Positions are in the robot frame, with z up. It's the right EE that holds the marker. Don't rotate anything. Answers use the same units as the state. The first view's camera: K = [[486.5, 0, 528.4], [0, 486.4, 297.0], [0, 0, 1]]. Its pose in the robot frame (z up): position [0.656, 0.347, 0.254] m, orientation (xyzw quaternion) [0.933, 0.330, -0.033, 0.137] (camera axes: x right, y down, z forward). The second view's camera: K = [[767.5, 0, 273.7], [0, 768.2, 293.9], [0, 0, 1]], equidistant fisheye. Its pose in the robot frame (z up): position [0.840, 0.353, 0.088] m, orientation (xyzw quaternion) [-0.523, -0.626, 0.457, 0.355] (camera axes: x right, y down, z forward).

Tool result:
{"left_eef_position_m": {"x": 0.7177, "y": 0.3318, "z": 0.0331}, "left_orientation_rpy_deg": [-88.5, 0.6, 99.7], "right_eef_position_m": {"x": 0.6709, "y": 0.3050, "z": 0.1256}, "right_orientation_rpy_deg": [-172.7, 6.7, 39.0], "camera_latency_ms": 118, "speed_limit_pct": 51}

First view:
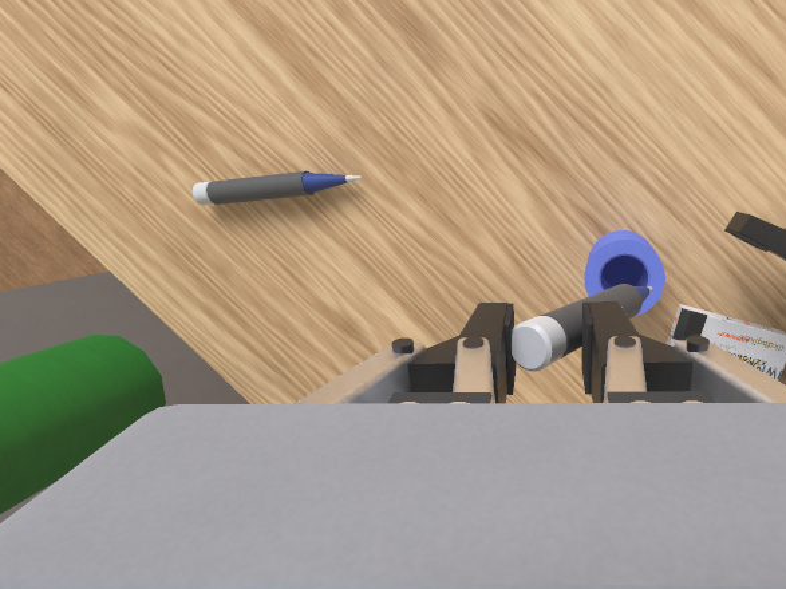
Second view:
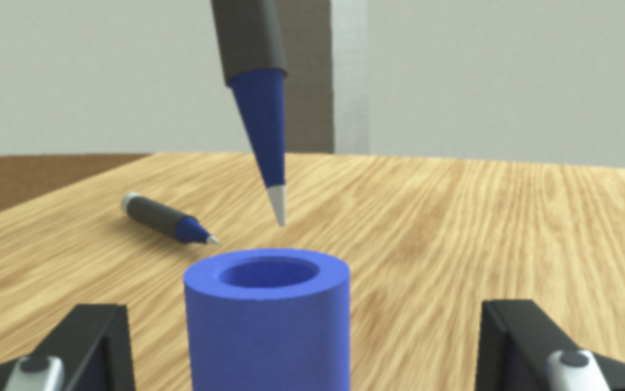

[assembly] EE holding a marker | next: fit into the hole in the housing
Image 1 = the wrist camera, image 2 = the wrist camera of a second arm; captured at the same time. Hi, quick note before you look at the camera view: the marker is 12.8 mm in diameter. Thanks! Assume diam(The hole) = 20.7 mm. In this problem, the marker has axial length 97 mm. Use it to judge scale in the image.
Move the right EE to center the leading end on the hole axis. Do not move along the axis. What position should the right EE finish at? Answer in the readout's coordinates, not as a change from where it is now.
{"x": 0.6617, "y": 0.2994, "z": 0.1256}
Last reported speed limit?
51%
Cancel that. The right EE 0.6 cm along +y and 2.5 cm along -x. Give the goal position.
{"x": 0.6459, "y": 0.3110, "z": 0.1256}
